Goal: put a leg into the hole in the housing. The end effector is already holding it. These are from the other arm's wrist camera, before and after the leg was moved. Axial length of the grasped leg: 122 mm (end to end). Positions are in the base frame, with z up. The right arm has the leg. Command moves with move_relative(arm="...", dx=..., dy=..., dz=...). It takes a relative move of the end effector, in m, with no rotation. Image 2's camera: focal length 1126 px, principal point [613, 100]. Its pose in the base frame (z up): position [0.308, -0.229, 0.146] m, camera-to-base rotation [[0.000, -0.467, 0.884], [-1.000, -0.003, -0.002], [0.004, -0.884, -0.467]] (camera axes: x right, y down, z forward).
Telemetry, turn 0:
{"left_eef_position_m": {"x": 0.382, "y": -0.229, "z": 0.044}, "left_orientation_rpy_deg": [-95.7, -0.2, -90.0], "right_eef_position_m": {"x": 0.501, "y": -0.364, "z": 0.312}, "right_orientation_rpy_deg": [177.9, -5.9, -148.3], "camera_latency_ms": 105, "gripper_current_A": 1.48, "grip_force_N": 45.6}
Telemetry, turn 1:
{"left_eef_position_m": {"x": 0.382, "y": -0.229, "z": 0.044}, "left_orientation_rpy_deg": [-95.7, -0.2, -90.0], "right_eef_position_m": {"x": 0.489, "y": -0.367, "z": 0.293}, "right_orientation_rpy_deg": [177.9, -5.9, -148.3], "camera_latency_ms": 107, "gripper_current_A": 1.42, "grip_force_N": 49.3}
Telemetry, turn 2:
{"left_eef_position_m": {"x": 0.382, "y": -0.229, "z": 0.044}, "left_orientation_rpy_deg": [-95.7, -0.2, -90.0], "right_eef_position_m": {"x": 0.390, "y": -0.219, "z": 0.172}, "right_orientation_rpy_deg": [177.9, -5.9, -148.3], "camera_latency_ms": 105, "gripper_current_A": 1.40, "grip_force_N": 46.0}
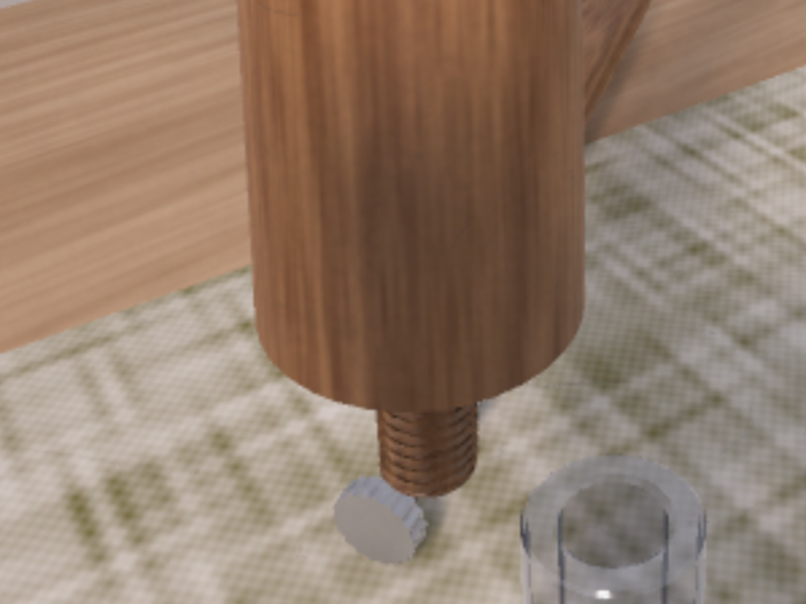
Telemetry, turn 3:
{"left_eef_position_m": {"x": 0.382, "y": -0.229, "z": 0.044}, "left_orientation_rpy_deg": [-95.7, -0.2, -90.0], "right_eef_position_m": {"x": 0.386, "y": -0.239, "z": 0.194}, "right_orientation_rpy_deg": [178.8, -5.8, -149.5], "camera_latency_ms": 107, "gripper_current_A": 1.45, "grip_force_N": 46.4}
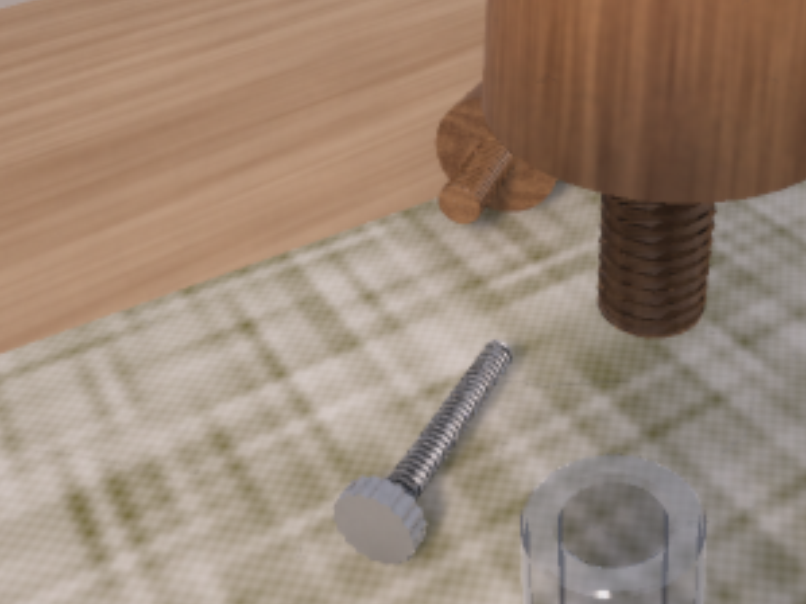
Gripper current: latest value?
1.45 A

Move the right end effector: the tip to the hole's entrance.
move_relative(arm="right", dx=-0.005, dy=0.003, dz=-0.022)
